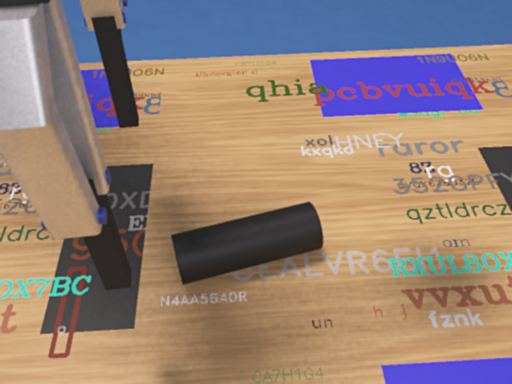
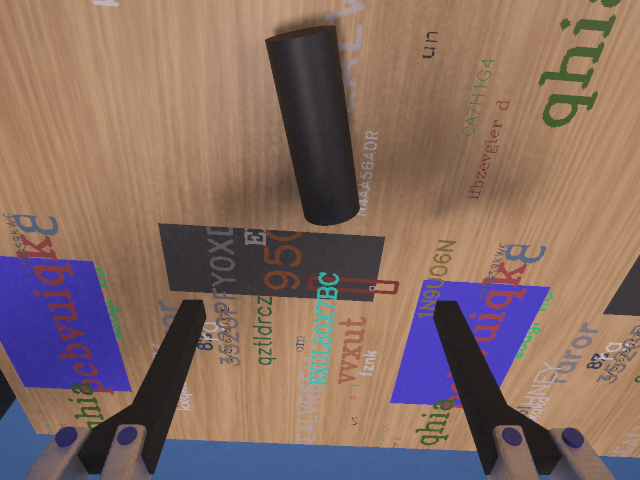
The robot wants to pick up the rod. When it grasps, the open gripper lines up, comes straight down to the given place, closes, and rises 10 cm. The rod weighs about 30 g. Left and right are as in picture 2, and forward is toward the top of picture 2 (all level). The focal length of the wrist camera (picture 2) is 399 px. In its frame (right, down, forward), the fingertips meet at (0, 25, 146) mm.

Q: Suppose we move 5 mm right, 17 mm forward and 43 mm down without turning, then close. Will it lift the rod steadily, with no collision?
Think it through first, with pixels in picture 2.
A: Open fingertips: (233, 210) and (427, 211)
Their height above the table: 14 mm
Way in: clear.
The fingers overlap it by 11 mm from their tips.
Width at the pads: 24 mm
Once gripped, the pads press on it about 10° from head-on.
Weight: about 30 g
Center of mass: (317, 132), 34 mm horizontally from the middle of where it's gripped
The pads can hold that.
Answer: Yes.
